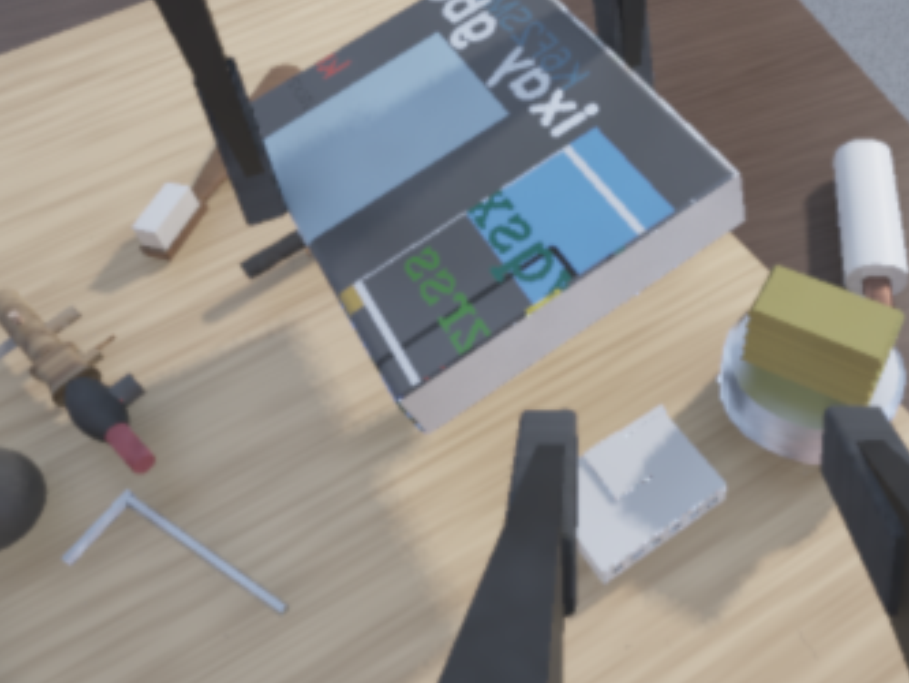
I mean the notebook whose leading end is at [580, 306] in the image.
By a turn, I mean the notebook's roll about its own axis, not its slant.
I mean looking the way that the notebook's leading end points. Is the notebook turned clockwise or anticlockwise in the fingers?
Clockwise
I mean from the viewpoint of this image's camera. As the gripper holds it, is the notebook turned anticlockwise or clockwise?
Anticlockwise
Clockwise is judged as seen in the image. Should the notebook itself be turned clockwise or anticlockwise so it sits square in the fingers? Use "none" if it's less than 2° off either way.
Clockwise
